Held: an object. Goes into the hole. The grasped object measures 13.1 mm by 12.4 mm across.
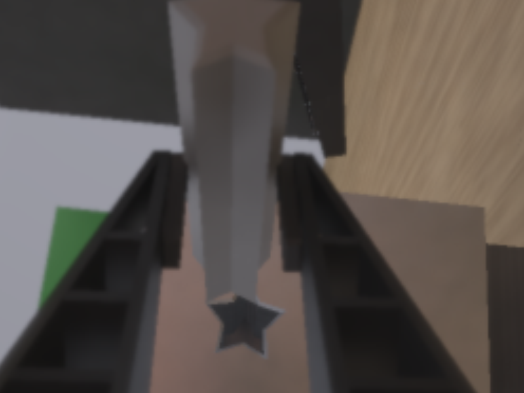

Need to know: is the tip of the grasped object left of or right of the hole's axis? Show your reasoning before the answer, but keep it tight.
Leading end at (231, 270), hole at (244, 319)
Gap along the axis ≈ 32.6 mm
Pushed straight in, it lands at (230, 318)
Its miss has a component of 13.4 px left
Scale that way ≈ 5.12 px/mm
Offset = 13.4 / 5.12 = 2.6 mm
Answer: Left
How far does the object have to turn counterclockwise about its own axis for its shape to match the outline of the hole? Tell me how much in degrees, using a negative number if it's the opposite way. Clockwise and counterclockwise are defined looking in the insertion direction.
-5
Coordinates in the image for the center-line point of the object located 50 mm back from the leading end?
(232, 157)
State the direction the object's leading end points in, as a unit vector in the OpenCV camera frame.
[0.03, 0.54, 0.84]
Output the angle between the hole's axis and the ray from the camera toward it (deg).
14°
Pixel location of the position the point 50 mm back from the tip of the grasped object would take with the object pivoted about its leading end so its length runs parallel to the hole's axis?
(232, 157)
